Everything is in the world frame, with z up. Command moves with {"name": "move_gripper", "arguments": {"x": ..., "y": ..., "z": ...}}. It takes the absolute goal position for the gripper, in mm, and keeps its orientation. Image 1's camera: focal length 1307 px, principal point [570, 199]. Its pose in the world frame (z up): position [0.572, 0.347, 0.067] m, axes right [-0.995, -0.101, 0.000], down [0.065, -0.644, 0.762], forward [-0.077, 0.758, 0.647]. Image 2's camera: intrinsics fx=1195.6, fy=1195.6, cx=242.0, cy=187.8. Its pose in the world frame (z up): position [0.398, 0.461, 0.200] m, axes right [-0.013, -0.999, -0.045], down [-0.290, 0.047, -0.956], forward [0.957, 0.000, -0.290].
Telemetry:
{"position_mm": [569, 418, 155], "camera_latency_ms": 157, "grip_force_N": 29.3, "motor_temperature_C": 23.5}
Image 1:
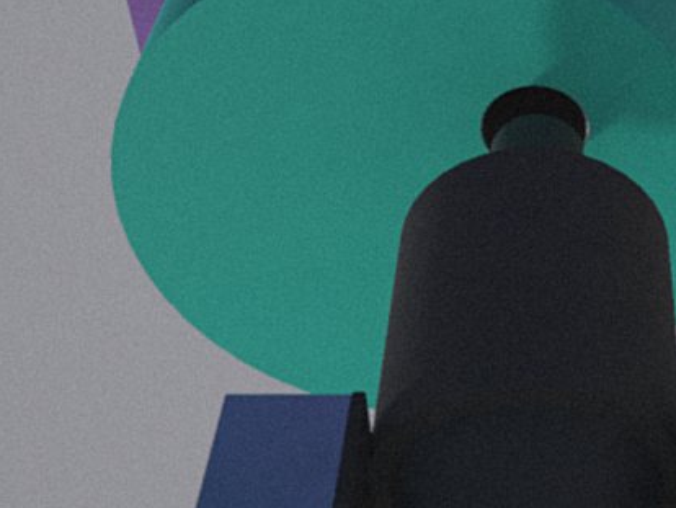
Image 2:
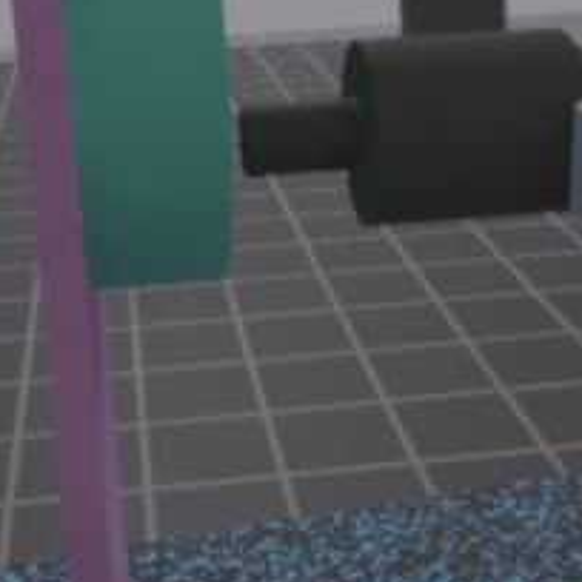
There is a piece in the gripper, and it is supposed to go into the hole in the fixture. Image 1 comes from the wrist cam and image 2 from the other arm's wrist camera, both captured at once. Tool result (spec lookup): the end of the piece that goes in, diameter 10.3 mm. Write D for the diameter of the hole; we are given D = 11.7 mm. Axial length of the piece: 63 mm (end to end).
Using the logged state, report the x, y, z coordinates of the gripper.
[569, 418, 155]
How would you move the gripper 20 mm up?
{"name": "move_gripper", "arguments": {"x": 569, "y": 418, "z": 175}}
